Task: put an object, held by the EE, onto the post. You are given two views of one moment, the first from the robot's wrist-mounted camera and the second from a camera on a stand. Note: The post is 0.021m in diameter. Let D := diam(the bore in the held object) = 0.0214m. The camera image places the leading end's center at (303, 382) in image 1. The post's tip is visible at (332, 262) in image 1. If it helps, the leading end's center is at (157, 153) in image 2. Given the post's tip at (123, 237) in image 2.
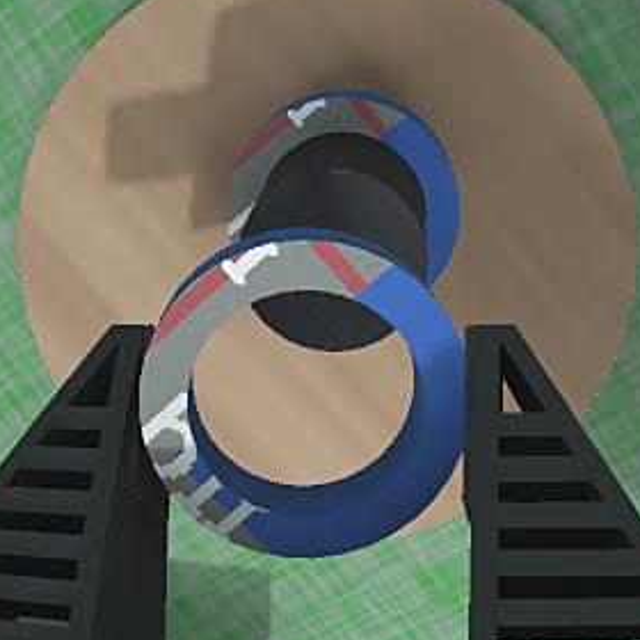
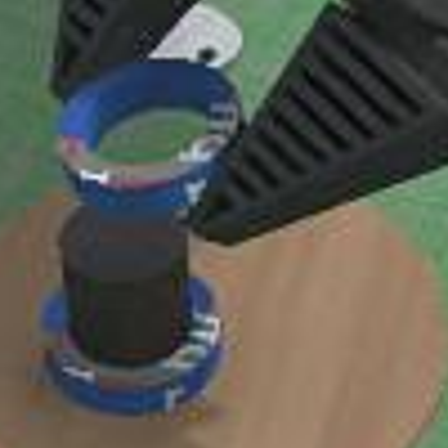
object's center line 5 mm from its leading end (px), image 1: (305, 399)
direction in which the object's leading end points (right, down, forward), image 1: [-0.23, -0.24, 0.94]
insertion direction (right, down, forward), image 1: [-0.12, -0.36, 0.93]
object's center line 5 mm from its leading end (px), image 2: (150, 131)
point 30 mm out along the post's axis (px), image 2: (110, 104)
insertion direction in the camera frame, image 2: [-0.06, 0.66, 0.75]
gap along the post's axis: 16.7 mm
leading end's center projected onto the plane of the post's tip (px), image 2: (163, 226)
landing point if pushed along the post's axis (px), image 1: (316, 320)

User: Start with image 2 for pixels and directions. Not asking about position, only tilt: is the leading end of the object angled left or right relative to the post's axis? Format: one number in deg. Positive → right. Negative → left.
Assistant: 9

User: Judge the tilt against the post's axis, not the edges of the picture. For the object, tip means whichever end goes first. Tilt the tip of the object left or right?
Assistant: Left

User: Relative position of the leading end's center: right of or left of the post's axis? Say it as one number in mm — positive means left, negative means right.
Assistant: -6.7

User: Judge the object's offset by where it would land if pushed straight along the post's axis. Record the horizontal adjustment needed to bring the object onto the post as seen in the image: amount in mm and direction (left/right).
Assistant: 6.7 mm left

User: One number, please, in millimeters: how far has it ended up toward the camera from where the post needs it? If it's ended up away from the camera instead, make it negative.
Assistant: -1.9 mm

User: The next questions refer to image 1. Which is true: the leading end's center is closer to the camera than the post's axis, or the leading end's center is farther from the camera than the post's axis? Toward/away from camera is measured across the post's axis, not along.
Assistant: farther

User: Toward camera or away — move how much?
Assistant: 7.0 mm toward the camera.
